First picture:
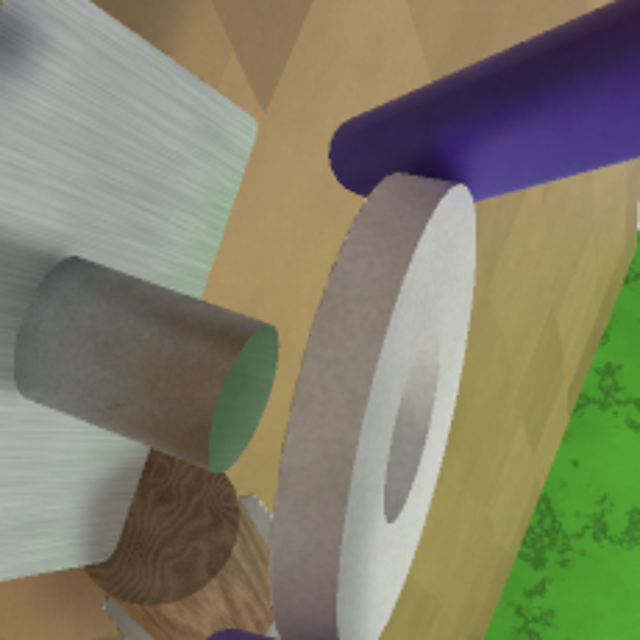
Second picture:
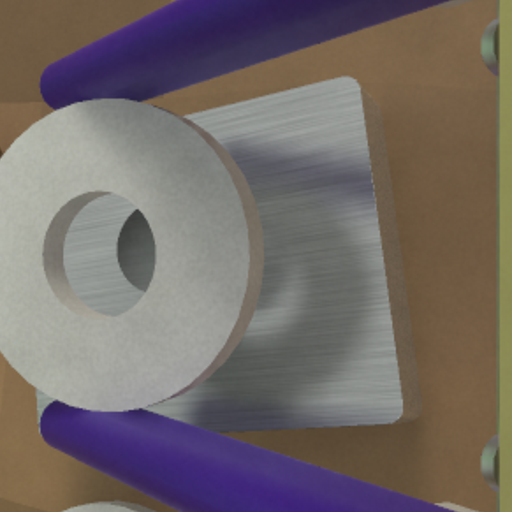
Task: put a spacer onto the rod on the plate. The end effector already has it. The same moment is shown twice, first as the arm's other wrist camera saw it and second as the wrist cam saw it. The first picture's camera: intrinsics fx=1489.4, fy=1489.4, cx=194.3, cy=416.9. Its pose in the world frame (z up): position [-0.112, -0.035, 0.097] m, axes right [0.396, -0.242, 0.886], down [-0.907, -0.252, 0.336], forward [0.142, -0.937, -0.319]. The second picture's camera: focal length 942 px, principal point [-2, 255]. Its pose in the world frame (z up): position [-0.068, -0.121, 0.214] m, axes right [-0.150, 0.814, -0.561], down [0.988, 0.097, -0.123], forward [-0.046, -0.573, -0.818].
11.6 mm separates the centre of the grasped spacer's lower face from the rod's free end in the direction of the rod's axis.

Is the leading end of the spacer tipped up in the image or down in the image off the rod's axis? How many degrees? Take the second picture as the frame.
7° up
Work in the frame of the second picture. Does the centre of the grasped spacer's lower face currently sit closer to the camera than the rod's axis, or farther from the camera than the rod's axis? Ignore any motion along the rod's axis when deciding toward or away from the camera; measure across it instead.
farther
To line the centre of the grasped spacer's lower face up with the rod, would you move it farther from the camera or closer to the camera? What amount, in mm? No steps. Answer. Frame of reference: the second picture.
2 mm closer
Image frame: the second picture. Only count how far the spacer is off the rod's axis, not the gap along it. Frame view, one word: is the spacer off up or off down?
down
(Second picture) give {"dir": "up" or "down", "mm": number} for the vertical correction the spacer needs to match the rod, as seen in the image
{"dir": "up", "mm": 4}
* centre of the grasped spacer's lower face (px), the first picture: [350, 412]
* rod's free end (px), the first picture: [244, 399]
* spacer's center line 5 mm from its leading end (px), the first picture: [391, 421]
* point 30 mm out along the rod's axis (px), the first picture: [486, 488]
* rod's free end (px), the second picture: [159, 246]
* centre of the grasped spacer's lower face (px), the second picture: [116, 255]
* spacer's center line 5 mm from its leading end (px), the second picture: [103, 255]
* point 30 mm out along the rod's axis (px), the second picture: [85, 223]
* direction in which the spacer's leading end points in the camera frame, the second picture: [0.57, 0.00, 0.82]
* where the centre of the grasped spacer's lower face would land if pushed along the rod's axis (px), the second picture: [143, 262]
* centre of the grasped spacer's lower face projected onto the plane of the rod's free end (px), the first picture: [261, 379]
